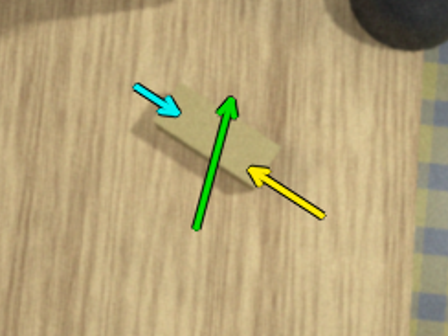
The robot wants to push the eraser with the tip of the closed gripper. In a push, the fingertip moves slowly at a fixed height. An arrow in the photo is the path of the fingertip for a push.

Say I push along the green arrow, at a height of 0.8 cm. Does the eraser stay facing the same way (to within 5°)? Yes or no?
No
